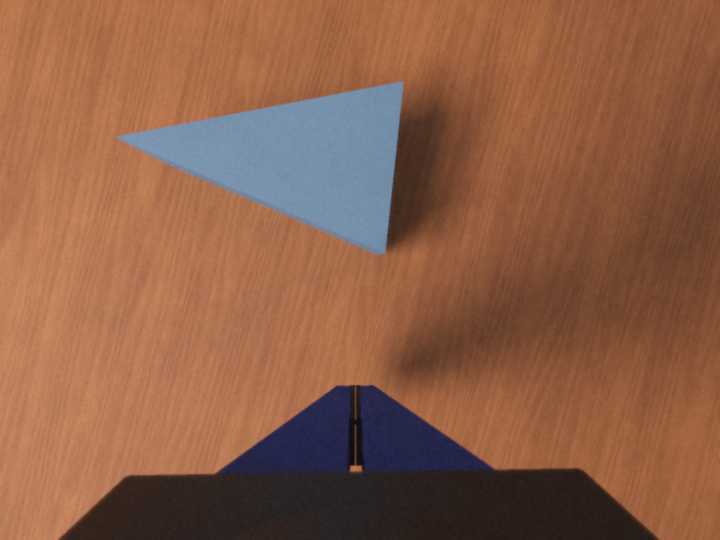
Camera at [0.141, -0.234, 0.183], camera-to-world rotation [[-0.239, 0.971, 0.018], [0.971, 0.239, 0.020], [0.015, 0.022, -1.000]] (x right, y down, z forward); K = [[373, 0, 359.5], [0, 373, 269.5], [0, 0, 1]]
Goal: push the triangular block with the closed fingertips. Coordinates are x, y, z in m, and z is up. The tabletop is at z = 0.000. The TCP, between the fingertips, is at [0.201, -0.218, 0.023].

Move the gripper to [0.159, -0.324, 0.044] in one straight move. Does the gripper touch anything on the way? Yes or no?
No

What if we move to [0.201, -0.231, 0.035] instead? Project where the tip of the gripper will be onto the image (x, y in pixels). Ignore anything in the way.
[323, 407]
